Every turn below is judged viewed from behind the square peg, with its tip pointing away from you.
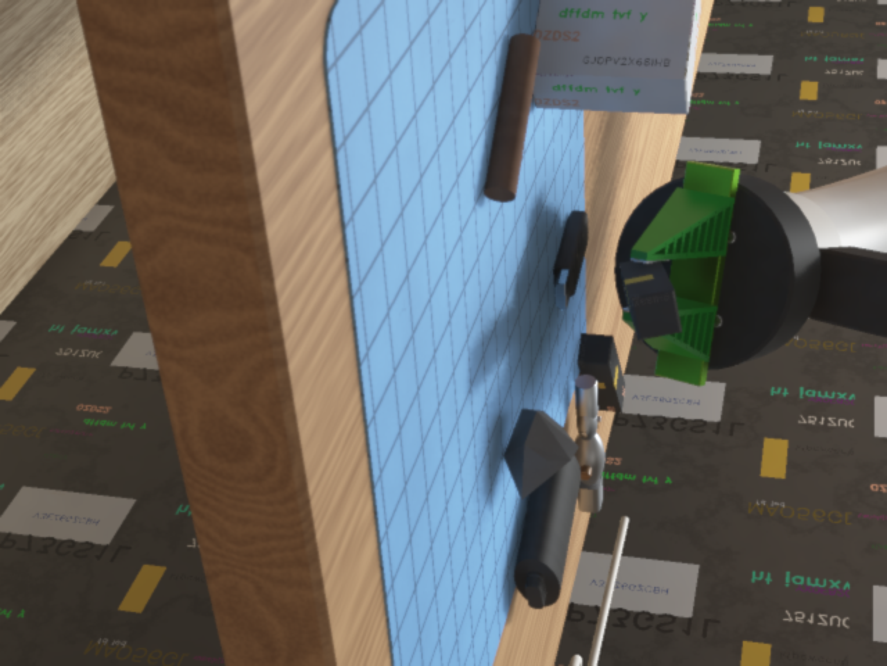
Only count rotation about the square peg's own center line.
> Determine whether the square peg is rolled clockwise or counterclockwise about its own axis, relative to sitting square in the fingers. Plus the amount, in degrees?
clockwise, 19°
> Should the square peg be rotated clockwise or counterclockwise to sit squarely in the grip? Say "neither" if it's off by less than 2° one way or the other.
counterclockwise
